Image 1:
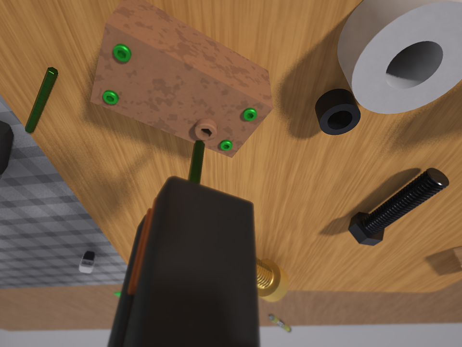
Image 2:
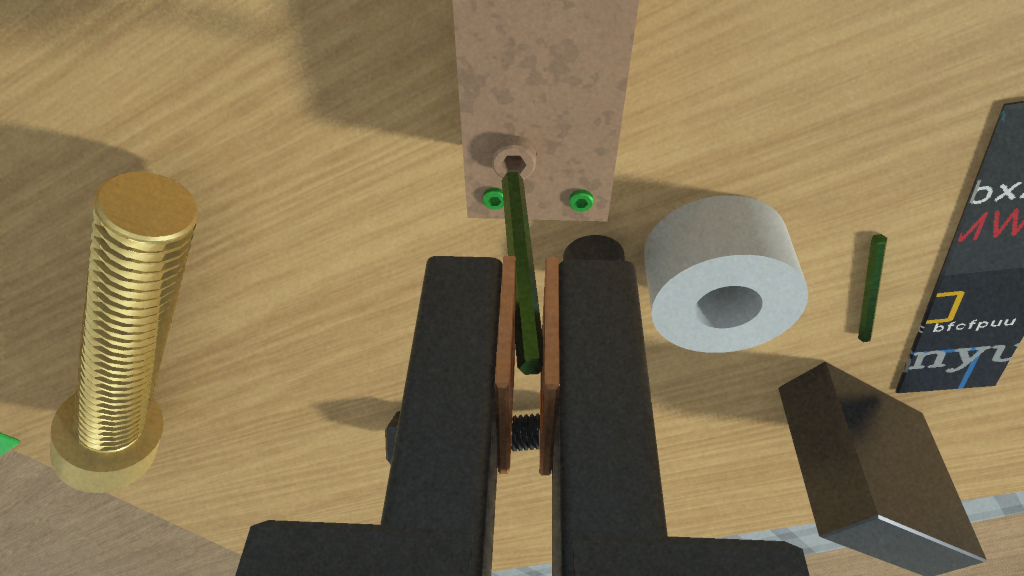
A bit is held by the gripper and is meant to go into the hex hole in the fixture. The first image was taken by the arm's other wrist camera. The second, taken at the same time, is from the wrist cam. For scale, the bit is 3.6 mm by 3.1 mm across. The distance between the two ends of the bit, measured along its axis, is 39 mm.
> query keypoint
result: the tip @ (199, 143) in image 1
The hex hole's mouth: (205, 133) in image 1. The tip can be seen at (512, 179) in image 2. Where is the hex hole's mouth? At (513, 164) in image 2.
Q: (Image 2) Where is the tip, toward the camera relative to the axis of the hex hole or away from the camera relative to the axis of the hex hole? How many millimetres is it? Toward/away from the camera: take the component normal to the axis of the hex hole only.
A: 2 mm toward

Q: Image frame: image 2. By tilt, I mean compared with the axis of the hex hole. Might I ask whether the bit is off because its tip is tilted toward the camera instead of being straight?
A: No

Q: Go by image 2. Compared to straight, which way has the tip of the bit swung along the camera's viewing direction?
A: Away from the camera
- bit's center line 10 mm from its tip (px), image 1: (196, 164)
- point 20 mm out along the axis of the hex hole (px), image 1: (200, 179)
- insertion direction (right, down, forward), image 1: [0.01, -0.77, 0.63]
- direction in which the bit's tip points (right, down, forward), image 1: [0.01, -0.70, 0.72]
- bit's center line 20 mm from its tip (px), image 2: (520, 260)
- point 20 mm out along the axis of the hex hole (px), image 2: (508, 245)
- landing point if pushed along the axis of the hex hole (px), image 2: (513, 156)
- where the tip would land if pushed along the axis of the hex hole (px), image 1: (201, 131)

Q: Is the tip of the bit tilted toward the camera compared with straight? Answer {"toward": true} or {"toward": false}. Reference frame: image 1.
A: {"toward": false}

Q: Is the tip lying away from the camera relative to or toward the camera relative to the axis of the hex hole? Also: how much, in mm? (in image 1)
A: 1 mm toward

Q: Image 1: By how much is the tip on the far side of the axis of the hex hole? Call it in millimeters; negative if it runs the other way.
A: -1
